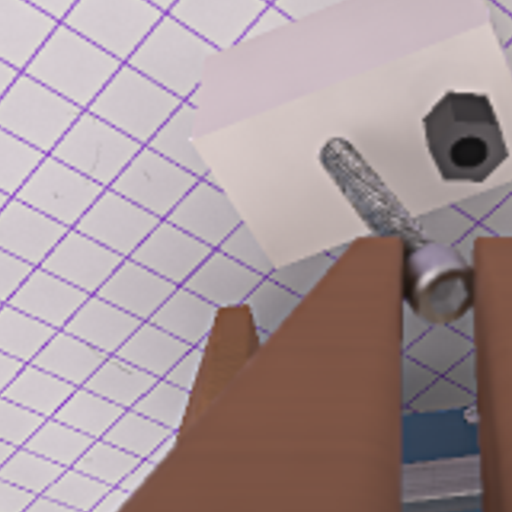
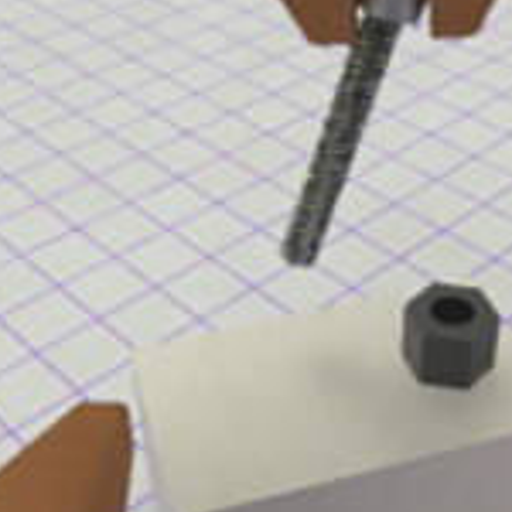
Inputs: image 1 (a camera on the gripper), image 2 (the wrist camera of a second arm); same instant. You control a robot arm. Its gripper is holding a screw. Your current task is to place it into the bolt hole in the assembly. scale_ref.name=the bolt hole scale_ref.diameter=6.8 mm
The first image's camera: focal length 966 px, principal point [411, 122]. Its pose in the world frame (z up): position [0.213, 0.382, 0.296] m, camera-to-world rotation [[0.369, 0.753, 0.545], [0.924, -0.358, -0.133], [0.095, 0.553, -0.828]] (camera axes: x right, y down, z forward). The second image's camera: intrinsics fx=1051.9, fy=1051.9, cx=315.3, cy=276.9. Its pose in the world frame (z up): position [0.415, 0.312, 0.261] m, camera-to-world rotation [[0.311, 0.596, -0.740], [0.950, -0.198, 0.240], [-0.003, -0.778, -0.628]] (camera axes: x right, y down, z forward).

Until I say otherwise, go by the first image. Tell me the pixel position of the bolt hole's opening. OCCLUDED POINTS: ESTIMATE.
[469, 152]

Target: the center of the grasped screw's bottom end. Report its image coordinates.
[334, 152]

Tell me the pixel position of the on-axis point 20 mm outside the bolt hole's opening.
[487, 227]

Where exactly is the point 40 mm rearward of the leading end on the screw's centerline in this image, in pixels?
[434, 279]

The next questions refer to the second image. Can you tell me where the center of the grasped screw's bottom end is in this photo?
[296, 258]

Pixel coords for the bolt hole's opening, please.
[452, 310]

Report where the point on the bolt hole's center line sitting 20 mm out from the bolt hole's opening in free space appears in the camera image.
[464, 197]

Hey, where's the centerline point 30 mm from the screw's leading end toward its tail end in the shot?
[363, 72]

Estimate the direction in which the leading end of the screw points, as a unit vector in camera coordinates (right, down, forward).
[-0.31, 0.81, 0.49]

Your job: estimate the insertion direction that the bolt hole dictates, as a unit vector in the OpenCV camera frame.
[0.00, 0.78, 0.63]

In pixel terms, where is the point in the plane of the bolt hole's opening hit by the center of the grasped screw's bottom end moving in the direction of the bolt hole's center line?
[297, 283]

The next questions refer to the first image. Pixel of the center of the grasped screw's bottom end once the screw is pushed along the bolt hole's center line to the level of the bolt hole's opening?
[334, 136]

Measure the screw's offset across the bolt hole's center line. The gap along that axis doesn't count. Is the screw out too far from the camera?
No

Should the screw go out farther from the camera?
Yes

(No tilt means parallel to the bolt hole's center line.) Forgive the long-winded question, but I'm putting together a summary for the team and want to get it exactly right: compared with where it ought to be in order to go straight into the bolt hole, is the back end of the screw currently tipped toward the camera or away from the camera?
Toward

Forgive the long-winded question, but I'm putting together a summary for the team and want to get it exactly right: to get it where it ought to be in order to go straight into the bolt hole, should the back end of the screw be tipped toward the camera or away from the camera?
Away

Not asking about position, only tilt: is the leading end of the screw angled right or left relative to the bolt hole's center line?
left
